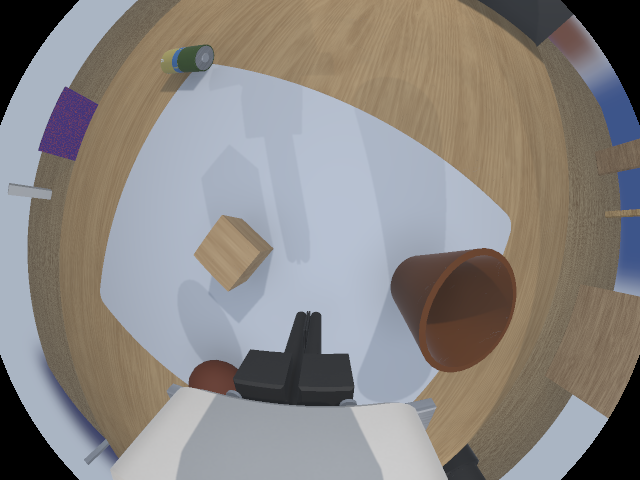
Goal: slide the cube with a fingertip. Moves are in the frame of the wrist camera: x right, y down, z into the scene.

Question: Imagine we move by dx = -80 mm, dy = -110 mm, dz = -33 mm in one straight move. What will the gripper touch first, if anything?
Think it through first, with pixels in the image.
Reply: Path of the gripper's tip: [309, 326] to [174, 150]
Height above the table: 30 mm to 63 mm
Nothing is in the way.
Answer: Nothing

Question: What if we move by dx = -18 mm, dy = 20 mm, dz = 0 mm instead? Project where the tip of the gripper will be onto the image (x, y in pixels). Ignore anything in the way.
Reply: [283, 350]

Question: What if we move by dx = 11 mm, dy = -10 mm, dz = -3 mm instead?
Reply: [325, 314]

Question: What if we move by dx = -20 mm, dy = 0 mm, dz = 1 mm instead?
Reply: [279, 324]

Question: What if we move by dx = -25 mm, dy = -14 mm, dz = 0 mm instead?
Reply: [271, 305]
